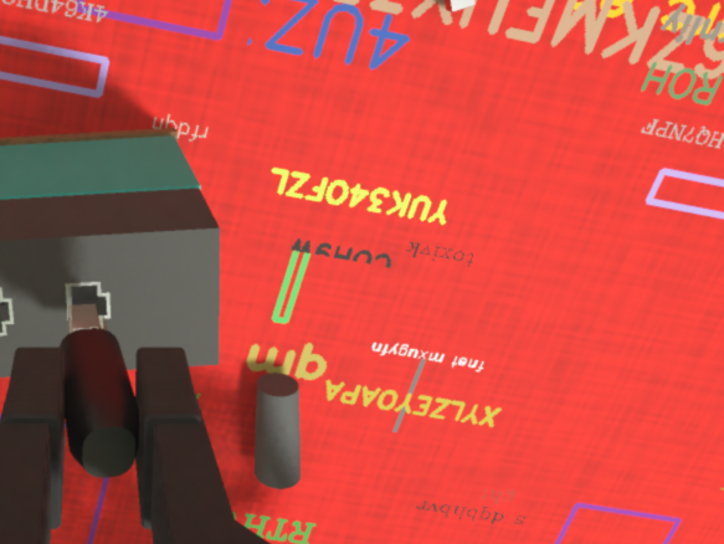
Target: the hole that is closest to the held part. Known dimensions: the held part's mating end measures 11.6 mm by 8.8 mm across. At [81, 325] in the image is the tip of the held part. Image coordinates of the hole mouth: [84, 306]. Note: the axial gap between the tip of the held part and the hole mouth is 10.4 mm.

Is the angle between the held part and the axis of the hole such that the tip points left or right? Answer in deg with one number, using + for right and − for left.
-6
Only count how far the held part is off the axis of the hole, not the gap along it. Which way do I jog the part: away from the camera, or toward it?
away
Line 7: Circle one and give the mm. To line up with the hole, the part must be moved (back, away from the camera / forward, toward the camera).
Back, away from the camera, 0.7 mm
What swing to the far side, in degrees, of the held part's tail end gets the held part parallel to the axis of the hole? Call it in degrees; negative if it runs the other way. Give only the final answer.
0
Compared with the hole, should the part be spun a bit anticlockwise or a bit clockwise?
anticlockwise
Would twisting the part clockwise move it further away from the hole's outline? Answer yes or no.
Yes
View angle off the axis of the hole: 29 degrees
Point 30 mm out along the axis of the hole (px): [86, 372]
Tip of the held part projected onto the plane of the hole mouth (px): [81, 304]
